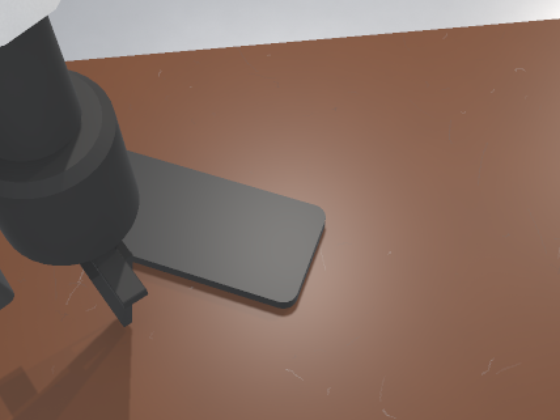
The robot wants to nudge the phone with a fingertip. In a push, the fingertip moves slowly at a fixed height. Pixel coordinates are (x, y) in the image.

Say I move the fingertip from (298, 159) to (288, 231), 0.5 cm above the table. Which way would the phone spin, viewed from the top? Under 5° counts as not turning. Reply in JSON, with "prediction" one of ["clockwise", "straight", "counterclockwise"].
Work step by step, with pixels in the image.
In the image, it goes mostly down.
The center of mass is at (199, 225).
The push's line passes right of the center of mass.
Pushing down, right of the center of mass, turns it clockwise.
Answer: {"prediction": "clockwise"}
